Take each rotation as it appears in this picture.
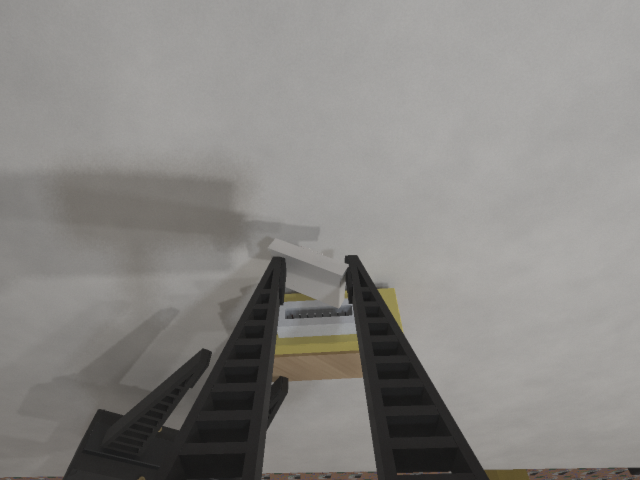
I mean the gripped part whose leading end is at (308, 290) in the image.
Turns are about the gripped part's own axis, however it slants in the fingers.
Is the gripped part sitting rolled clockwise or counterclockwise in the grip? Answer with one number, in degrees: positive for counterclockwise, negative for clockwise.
-28
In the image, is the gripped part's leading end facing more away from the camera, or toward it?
away
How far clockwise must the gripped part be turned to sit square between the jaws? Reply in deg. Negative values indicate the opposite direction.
-28
